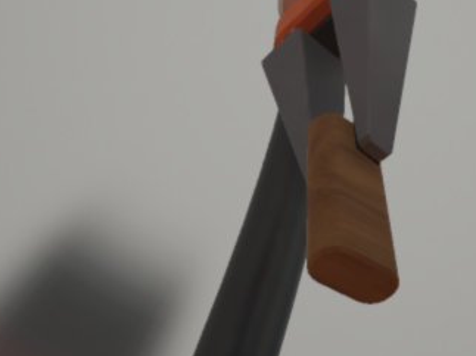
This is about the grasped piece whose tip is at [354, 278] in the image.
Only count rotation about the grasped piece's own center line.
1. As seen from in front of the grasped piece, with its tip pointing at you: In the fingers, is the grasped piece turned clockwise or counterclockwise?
counterclockwise
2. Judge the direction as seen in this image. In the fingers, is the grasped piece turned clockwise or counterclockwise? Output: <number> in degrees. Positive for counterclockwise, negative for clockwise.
+7
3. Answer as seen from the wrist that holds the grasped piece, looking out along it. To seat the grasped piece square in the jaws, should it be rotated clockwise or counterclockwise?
counterclockwise
